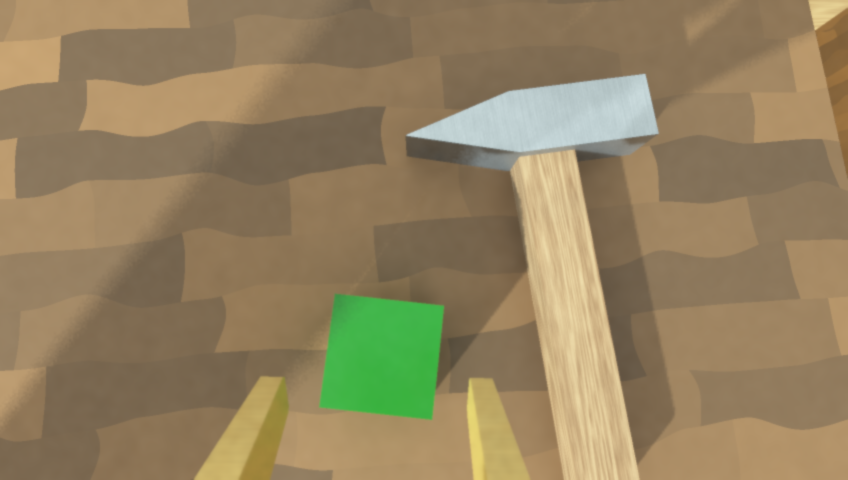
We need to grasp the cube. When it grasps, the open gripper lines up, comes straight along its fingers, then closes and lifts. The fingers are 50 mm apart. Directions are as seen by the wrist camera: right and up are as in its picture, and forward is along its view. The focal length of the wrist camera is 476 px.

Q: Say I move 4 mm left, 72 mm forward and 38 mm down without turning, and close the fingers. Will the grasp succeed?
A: No
